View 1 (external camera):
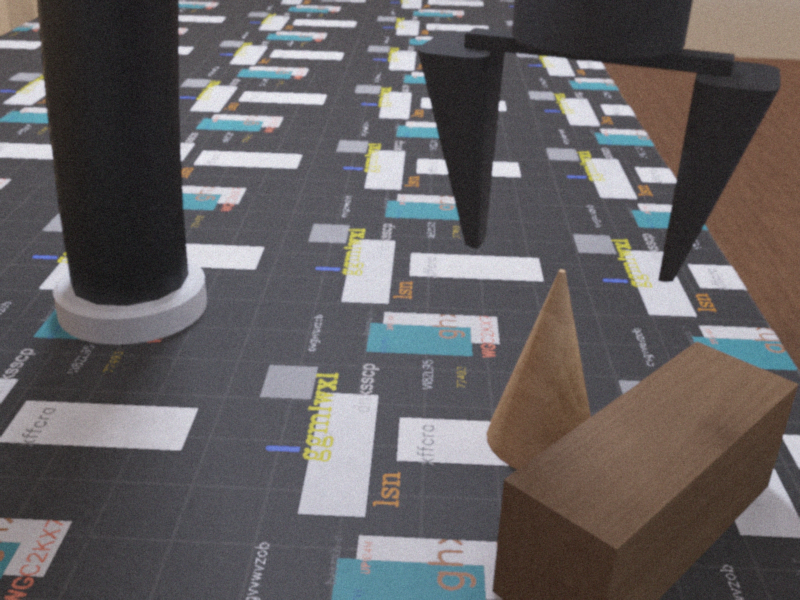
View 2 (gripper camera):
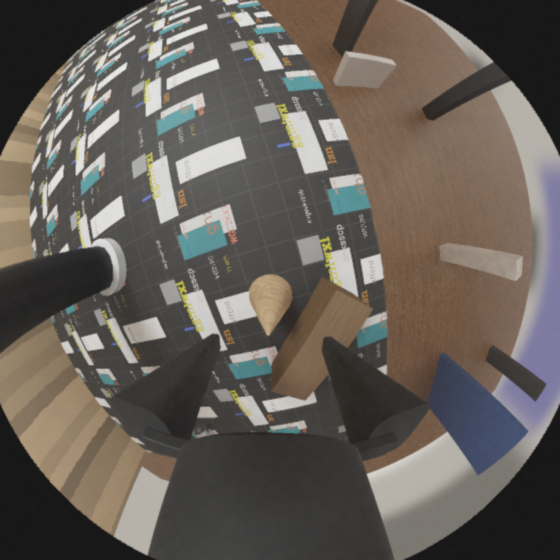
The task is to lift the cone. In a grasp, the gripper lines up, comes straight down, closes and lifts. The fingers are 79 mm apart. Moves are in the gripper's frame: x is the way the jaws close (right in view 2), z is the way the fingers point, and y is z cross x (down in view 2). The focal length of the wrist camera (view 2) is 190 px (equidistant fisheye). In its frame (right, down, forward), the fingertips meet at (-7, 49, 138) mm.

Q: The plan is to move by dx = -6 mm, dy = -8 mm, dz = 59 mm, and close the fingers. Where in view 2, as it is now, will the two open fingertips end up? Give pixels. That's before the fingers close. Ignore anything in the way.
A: (228, 304) and (304, 307)

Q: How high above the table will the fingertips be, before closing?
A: 46 mm

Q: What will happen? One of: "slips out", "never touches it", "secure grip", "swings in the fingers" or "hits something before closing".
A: secure grip
